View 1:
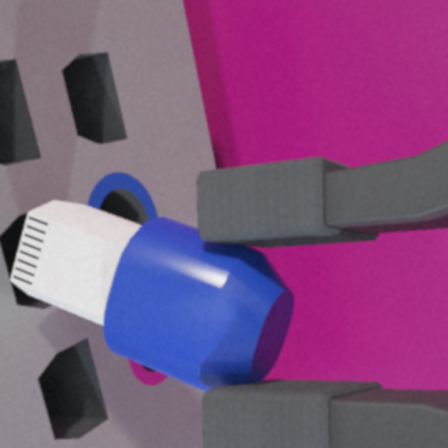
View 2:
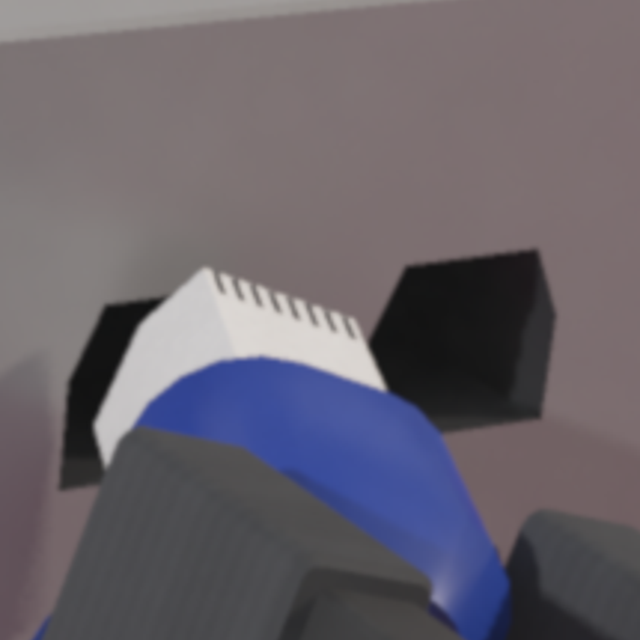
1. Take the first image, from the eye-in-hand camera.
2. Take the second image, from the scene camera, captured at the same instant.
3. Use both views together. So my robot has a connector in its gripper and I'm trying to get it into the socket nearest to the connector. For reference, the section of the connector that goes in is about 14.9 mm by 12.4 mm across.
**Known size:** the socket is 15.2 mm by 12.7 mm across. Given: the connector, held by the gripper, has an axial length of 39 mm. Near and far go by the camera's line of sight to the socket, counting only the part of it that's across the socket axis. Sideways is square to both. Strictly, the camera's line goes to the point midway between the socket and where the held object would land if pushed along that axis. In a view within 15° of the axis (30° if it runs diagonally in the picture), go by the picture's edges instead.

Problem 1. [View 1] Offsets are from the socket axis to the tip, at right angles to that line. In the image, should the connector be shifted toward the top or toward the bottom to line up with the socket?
Toward the bottom
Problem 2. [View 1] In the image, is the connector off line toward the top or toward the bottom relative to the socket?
Toward the top
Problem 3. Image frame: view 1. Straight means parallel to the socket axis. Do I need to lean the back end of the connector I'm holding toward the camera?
Yes.
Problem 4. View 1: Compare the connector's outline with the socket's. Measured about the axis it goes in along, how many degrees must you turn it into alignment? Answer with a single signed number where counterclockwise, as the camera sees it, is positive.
+18 degrees
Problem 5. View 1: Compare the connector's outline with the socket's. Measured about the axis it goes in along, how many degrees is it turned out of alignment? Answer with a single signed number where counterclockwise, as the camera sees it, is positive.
-18 degrees
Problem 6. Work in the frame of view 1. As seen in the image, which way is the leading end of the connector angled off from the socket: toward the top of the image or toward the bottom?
top
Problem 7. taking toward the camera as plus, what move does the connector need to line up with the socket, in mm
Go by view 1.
-2.5 mm
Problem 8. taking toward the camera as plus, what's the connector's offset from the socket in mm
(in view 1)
+2.5 mm
